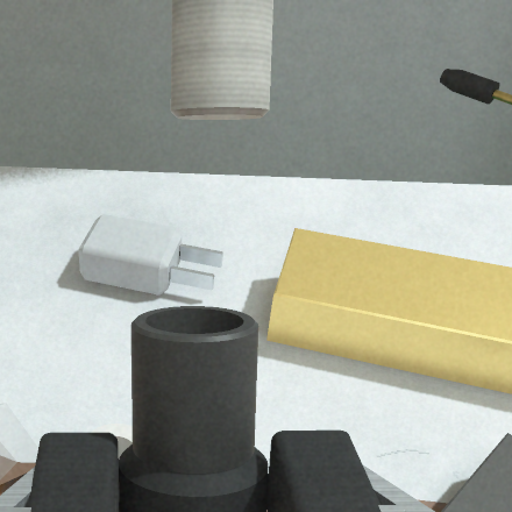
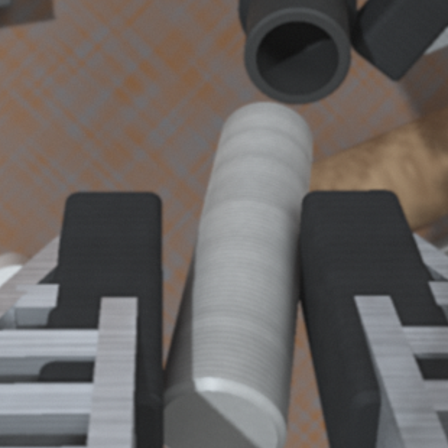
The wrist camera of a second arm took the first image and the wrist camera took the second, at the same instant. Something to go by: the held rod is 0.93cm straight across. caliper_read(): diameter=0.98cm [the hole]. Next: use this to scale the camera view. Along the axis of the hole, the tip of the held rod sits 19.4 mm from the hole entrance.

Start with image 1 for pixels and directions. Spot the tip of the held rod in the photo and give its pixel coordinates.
[219, 117]

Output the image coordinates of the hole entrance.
[194, 320]

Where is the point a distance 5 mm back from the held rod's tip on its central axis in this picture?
[220, 61]

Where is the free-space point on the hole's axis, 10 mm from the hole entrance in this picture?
[195, 220]

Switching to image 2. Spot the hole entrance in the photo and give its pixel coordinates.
[297, 58]

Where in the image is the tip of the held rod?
[267, 139]

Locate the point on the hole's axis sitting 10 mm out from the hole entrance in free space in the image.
[296, 97]

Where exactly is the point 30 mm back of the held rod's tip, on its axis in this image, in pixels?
[231, 353]

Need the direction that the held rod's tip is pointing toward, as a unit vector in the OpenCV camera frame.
[0.18, -0.49, 0.85]

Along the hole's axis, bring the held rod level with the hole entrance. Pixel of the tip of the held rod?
[272, 58]

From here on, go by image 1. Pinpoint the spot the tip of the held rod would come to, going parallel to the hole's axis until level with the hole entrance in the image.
[215, 315]

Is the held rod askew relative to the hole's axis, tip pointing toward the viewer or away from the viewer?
Toward

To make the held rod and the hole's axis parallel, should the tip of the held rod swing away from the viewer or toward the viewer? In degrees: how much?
Away, 4.4°

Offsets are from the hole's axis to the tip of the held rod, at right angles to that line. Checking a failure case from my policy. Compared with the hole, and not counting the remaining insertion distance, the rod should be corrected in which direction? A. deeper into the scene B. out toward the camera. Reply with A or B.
B

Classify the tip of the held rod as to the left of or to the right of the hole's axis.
Right

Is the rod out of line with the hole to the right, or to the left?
right
